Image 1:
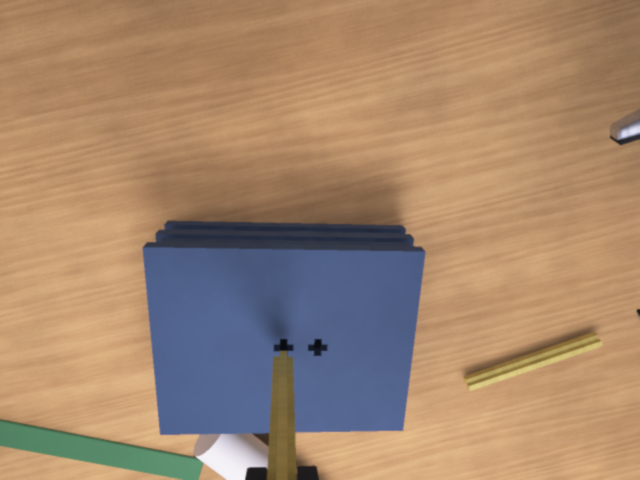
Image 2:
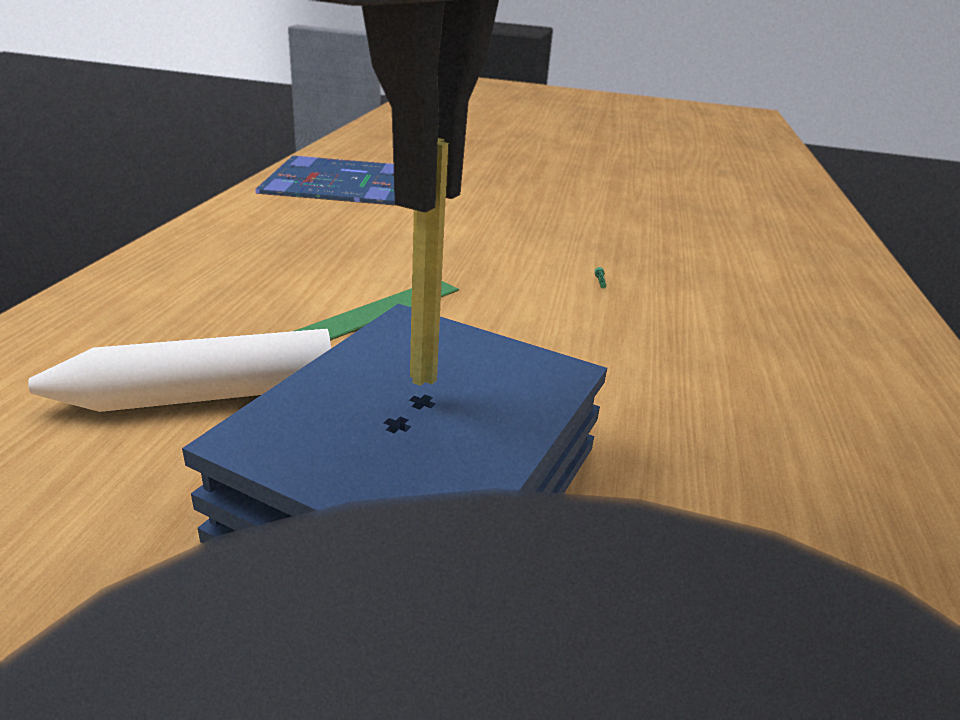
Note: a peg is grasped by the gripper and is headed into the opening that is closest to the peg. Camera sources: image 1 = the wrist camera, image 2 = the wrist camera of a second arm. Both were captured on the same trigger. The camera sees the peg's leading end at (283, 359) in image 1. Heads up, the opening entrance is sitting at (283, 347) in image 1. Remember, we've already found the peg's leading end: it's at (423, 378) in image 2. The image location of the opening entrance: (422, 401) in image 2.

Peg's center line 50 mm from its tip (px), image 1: (282, 447)
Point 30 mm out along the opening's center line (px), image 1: (282, 390)
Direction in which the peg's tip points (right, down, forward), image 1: [-0.07, -0.31, 0.95]
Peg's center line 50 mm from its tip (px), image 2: (428, 239)
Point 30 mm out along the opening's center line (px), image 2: (424, 325)
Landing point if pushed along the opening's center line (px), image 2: (422, 401)
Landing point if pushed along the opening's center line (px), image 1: (283, 347)
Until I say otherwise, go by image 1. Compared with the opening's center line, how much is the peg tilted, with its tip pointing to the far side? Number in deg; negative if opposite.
0
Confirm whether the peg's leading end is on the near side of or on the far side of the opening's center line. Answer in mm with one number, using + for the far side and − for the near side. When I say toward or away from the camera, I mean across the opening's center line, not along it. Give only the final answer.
-0.1
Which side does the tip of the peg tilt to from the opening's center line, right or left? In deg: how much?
0°
